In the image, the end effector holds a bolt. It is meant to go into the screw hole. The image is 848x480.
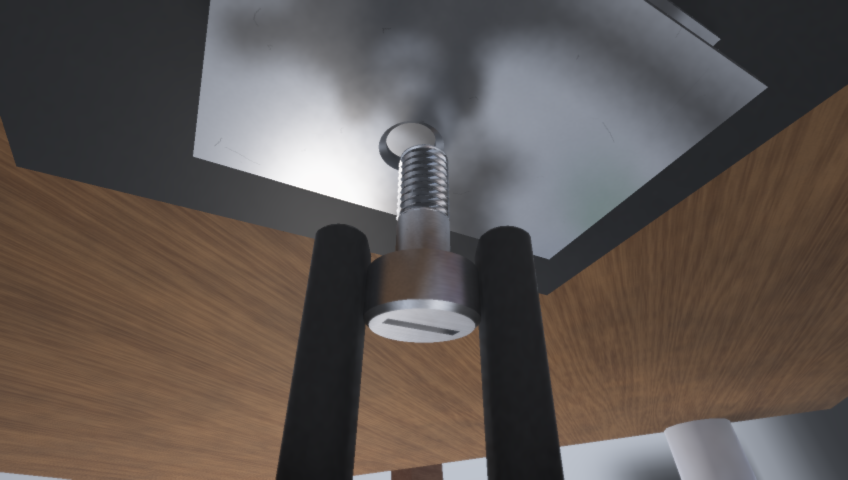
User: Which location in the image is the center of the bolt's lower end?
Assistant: (424, 159)
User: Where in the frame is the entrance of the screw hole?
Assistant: (411, 148)
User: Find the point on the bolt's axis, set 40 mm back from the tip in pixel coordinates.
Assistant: (422, 318)
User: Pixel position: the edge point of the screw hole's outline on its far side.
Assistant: (413, 166)
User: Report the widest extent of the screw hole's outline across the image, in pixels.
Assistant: 50 px
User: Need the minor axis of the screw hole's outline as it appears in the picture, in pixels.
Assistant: 39 px
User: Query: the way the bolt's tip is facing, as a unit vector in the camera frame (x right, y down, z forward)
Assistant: [0.01, -0.87, 0.50]
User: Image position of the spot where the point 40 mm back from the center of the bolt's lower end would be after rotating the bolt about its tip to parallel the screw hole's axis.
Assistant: (436, 306)
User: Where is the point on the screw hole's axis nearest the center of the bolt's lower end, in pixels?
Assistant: (411, 155)
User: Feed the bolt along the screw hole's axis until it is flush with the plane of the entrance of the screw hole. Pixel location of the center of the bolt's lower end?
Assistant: (423, 152)
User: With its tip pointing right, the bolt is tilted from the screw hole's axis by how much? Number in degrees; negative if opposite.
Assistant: +4.2
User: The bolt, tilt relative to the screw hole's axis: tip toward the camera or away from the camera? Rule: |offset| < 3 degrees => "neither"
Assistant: Toward
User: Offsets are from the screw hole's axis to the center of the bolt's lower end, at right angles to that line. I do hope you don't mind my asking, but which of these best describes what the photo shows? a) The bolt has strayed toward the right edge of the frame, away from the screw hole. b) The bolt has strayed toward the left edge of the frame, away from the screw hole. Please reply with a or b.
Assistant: a
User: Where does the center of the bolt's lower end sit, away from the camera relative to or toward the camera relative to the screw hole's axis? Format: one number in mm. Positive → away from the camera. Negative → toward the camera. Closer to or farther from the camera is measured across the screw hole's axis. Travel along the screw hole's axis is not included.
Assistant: +1.7
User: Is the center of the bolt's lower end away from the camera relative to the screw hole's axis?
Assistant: Yes
